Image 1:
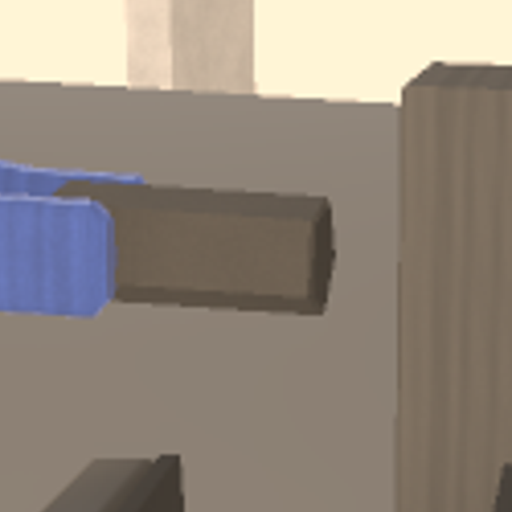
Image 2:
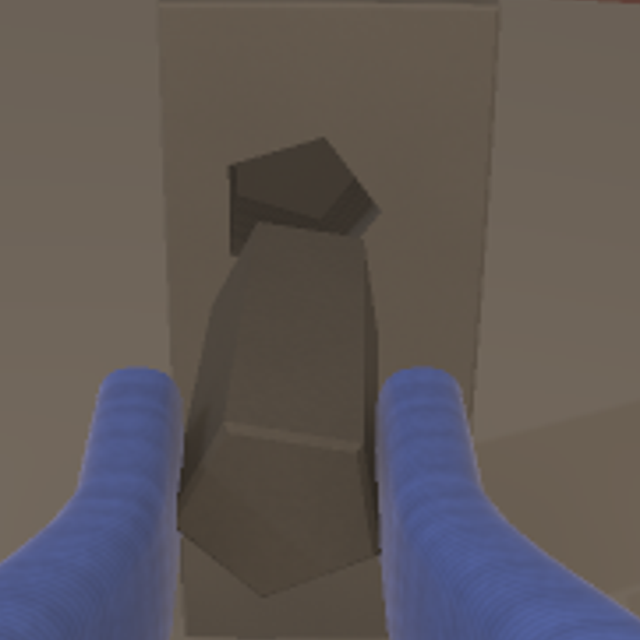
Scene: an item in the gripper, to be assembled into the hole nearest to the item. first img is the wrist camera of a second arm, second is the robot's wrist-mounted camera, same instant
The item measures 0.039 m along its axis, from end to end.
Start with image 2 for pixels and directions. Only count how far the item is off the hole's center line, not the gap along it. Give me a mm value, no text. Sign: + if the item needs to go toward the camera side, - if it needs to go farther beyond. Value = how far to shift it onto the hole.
3.4
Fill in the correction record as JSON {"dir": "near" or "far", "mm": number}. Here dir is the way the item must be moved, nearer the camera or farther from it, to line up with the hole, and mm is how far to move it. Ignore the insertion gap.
{"dir": "near", "mm": 3.4}
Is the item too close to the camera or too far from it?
Too far
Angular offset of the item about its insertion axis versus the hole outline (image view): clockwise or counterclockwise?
clockwise
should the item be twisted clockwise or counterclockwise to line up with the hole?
counterclockwise
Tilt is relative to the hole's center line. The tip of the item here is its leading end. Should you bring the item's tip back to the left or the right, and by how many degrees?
The left, 2°
